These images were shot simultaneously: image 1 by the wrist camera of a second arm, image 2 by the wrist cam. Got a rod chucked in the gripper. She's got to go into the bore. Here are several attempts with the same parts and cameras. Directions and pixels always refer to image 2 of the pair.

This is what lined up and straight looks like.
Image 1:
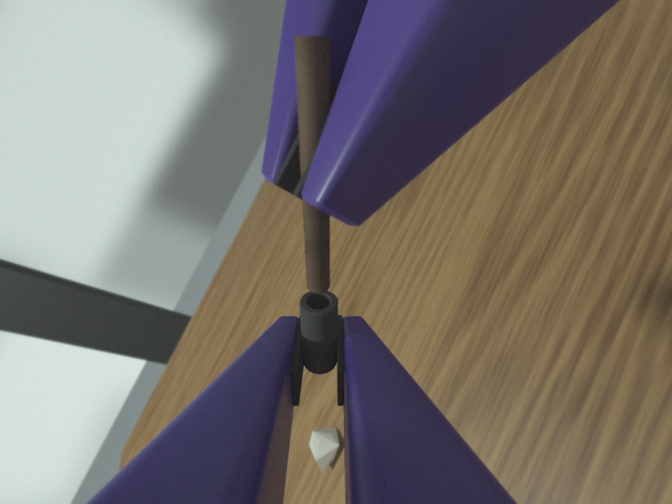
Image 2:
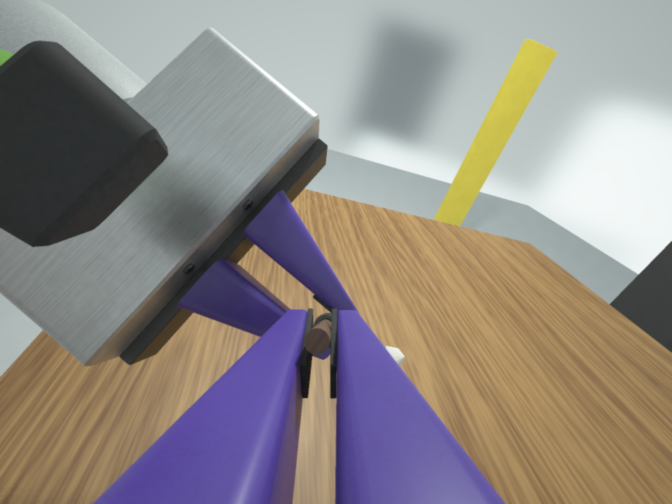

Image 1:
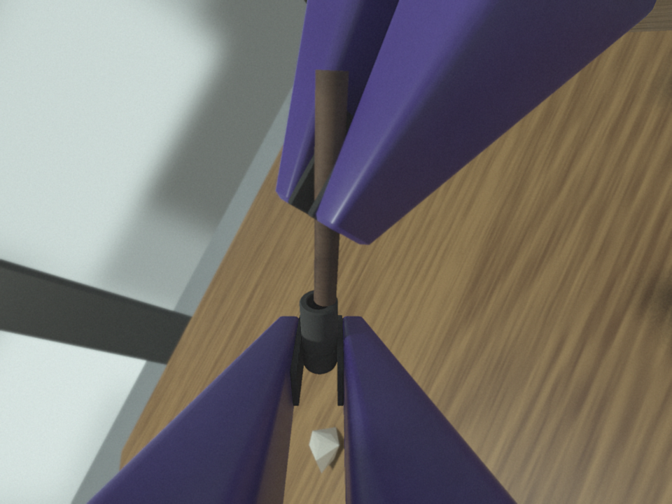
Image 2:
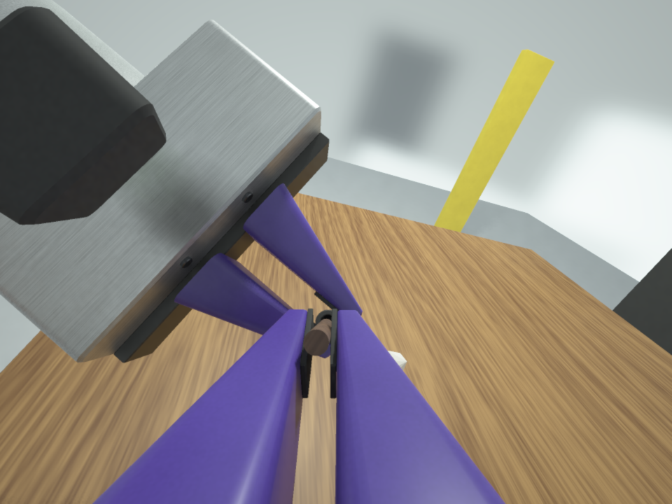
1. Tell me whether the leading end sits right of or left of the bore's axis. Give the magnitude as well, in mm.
0.7 mm left
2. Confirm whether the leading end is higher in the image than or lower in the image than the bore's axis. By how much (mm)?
1.5 mm lower
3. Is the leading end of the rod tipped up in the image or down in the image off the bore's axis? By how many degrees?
2 deg up
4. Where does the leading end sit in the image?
(326, 326)
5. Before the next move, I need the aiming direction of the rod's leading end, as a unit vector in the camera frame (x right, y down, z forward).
[0.01, 0.17, 0.99]
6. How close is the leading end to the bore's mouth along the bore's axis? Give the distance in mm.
0.3 mm

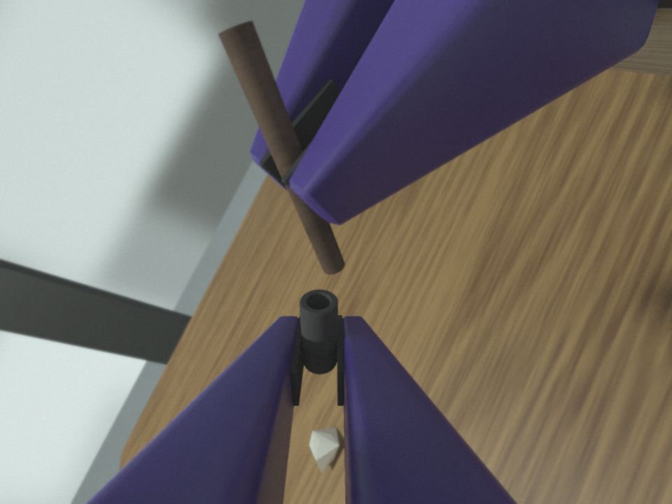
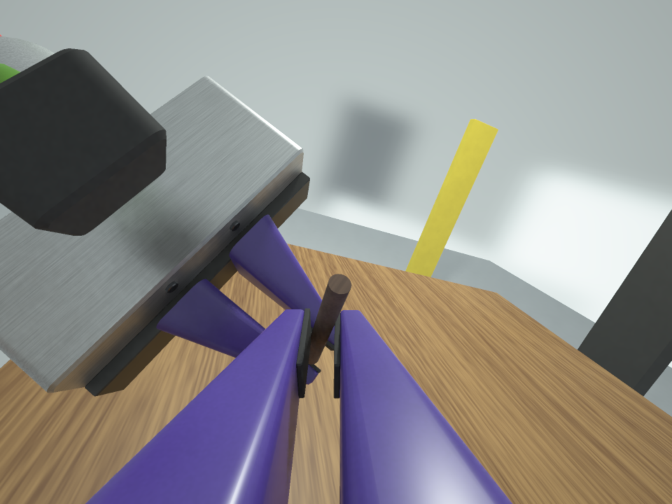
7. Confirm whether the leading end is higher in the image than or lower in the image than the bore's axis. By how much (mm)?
4.9 mm lower
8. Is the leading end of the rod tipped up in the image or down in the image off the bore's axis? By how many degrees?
17 deg down
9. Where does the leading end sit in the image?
(311, 356)
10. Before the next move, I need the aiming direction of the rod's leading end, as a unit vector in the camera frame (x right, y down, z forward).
[-0.20, 0.61, 0.77]
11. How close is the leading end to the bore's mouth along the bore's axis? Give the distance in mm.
8.5 mm

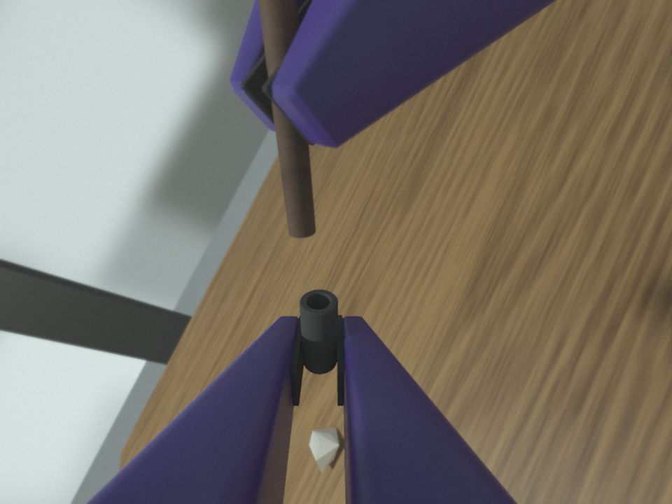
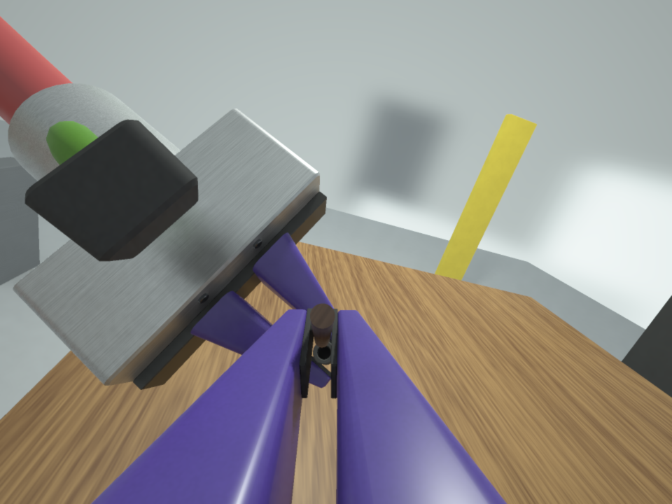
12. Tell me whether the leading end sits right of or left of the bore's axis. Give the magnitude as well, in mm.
0.2 mm right
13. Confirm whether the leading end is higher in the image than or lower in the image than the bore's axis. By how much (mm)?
3.7 mm higher
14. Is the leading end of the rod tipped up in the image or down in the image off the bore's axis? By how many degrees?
1 deg down
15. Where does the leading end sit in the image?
(322, 339)
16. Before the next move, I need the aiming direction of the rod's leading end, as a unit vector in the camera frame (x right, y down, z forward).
[-0.04, 0.37, 0.93]
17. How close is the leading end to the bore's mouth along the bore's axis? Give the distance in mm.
21.1 mm

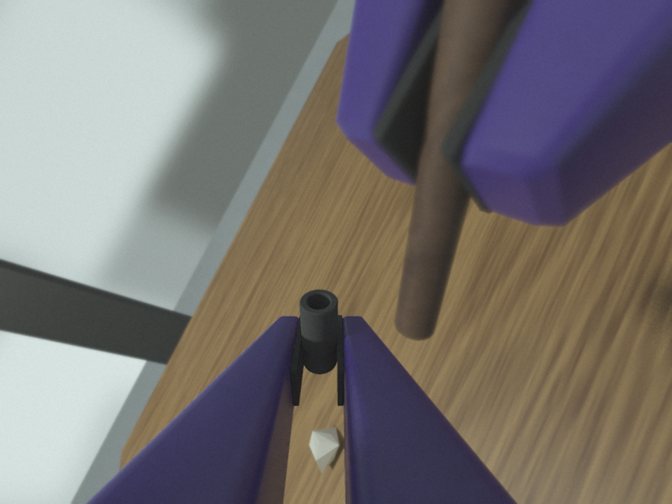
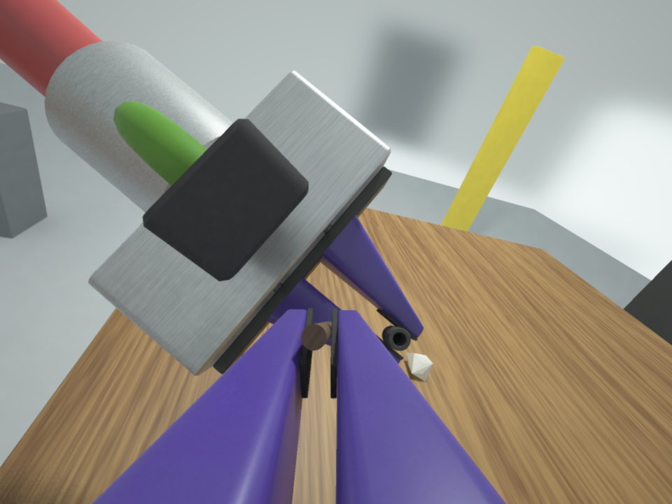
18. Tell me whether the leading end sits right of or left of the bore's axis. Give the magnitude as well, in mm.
31.3 mm left
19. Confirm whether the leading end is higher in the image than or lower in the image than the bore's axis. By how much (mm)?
5.5 mm higher
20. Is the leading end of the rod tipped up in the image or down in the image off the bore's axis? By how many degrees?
1 deg down
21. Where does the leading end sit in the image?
(327, 329)
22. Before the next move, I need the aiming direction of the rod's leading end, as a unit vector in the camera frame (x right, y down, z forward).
[0.04, 0.21, 0.98]
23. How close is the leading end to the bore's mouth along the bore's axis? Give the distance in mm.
19.5 mm
